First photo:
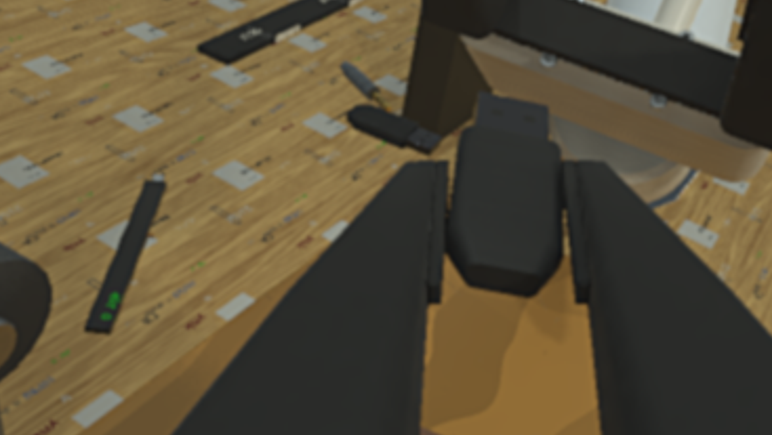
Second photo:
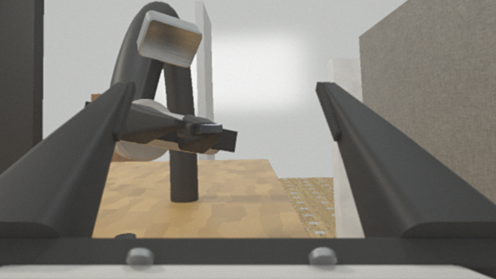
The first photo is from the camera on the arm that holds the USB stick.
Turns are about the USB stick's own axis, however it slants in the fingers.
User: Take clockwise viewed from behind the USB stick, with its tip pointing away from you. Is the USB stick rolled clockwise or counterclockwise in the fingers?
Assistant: Clockwise
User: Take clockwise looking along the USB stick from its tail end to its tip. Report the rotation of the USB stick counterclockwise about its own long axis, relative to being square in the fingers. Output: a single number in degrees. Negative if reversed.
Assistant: -12
